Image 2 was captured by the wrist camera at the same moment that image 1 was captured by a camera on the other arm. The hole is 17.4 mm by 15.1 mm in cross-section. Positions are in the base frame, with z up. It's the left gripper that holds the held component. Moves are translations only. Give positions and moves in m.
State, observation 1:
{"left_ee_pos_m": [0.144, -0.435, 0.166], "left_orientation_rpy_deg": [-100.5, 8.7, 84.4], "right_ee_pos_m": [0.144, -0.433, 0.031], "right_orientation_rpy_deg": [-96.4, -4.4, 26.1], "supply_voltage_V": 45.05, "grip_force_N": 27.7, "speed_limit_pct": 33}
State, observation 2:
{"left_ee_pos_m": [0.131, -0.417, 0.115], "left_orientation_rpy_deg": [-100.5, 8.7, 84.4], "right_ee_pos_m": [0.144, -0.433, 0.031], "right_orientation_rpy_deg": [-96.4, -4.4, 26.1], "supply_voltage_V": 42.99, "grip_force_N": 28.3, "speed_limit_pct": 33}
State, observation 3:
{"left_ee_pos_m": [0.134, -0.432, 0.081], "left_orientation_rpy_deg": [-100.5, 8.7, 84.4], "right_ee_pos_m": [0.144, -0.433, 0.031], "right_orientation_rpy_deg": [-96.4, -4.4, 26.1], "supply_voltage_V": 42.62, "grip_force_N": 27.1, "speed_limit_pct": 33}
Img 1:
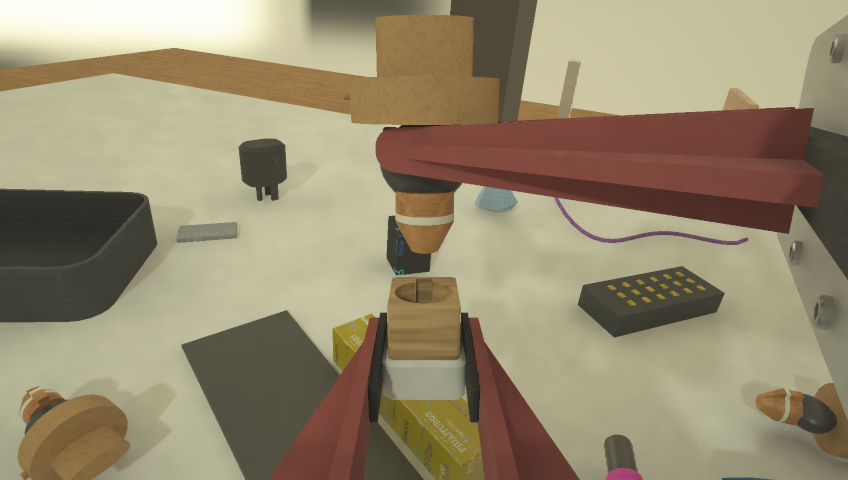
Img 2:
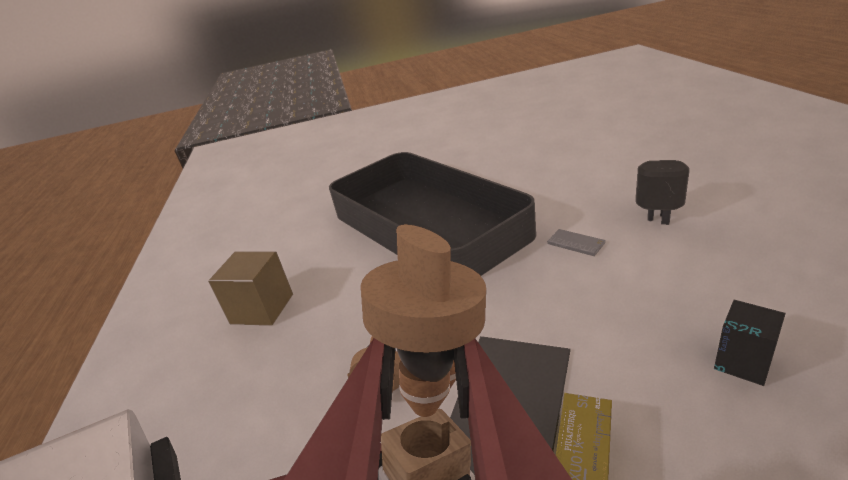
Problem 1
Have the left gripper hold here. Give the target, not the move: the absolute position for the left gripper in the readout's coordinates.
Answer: [0.134, -0.432, 0.081]
